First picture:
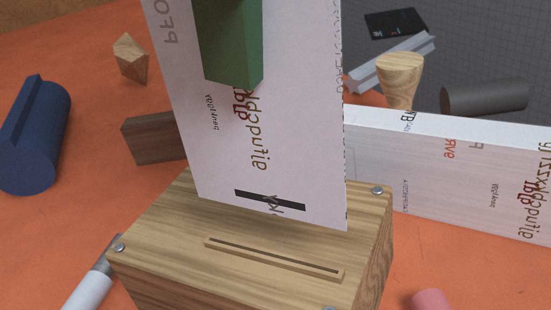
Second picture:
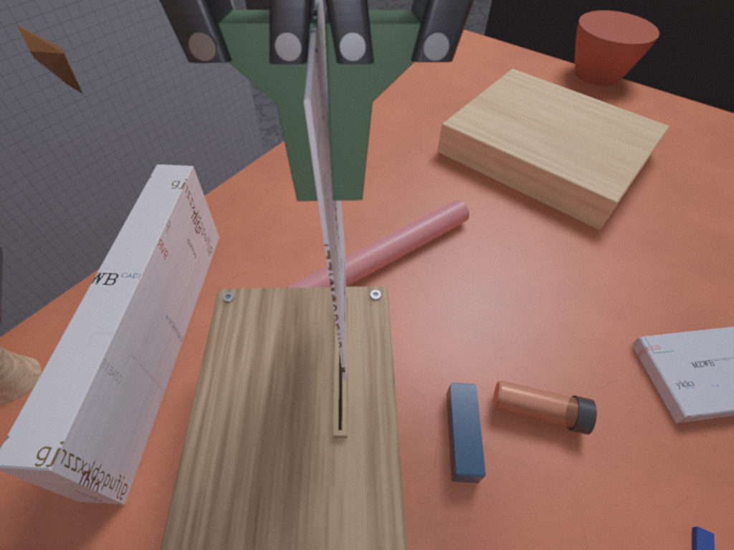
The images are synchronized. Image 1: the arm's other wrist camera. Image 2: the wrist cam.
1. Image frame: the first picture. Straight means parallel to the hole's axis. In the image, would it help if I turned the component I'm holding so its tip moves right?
Yes
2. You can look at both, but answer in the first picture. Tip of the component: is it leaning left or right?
Left.
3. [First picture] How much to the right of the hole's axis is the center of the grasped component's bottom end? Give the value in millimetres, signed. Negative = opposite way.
3.4
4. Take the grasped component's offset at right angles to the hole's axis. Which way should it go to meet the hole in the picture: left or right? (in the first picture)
Left
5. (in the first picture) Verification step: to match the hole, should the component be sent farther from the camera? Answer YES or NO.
YES
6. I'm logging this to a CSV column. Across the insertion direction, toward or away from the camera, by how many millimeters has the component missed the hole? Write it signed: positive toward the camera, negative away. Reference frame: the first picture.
5.0
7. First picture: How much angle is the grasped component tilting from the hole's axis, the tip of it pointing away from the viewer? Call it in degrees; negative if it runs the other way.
0
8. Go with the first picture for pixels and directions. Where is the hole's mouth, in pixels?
(268, 254)
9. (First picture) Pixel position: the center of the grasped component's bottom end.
(267, 212)
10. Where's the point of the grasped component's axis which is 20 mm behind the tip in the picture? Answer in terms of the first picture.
(258, 163)
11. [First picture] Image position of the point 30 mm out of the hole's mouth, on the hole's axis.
(251, 194)
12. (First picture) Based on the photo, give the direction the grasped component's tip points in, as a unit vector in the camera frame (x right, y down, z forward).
[0.12, 0.82, 0.56]
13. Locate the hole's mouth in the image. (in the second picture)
(340, 356)
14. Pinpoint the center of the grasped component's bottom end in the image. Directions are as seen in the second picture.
(344, 305)
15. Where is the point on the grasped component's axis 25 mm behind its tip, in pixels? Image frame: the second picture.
(338, 254)
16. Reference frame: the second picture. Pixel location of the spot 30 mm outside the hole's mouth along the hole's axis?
(338, 312)
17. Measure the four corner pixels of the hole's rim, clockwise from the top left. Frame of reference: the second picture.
(339, 297), (342, 297), (342, 427), (338, 427)
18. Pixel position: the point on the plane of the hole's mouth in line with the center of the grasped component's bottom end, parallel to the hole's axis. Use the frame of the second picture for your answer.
(345, 342)
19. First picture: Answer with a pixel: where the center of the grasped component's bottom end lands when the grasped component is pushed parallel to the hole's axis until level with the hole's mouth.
(280, 261)
